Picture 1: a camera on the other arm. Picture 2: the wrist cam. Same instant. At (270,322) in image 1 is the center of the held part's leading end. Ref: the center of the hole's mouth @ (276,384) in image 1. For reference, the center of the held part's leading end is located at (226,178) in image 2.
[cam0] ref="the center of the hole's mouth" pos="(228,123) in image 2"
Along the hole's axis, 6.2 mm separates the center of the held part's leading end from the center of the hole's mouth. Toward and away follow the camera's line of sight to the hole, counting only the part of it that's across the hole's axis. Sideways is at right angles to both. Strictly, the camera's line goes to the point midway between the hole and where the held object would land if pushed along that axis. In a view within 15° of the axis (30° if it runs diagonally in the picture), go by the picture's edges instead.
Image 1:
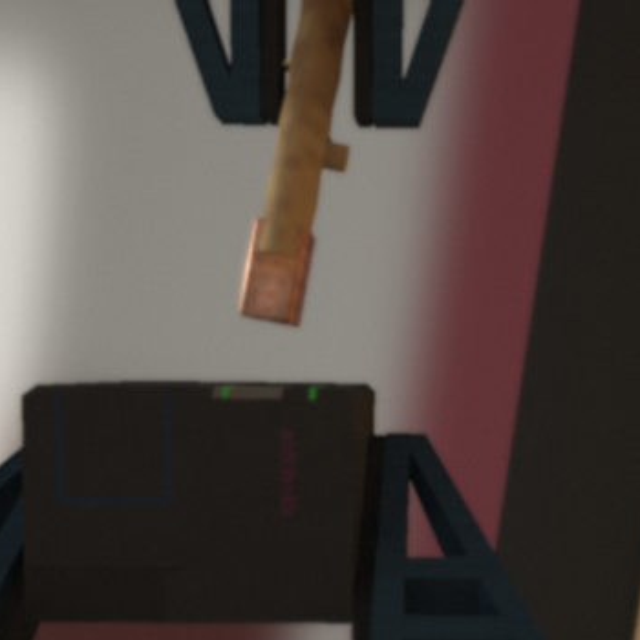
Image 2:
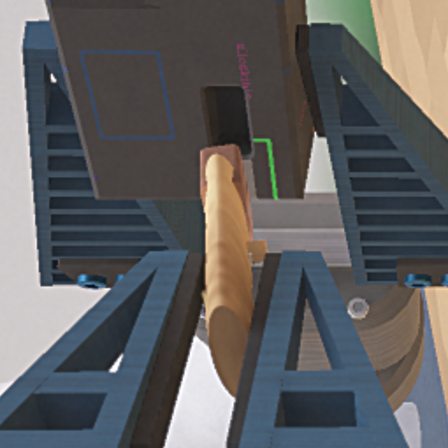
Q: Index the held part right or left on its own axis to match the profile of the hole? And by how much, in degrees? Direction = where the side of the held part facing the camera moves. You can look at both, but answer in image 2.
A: 3° right
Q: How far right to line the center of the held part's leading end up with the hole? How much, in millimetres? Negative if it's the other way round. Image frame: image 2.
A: -1.8
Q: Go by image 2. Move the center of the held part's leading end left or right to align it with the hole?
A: left
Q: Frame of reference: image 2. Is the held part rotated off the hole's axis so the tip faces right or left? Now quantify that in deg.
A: 10° left
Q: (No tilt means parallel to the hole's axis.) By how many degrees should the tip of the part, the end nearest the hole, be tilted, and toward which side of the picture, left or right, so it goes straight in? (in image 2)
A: 10° to the right
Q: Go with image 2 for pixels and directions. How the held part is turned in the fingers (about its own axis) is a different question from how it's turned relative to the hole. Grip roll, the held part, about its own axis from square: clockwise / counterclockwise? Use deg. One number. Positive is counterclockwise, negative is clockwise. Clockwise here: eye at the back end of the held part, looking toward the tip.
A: 3
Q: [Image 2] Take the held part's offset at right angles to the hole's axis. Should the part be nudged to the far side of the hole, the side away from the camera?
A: No
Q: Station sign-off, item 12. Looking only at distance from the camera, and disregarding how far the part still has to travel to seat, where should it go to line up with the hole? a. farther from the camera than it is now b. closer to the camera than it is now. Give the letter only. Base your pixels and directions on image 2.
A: b
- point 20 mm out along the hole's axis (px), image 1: (276,186)
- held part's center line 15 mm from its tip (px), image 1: (298,168)
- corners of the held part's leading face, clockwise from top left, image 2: (200,148), (237,143), (251,206), (215,211)
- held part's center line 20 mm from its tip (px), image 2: (229,272)
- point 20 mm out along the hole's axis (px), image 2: (200,210)
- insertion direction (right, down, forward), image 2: [-0.04, -0.61, 0.79]
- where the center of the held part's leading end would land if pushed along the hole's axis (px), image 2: (233,153)
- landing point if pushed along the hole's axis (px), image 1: (270,385)
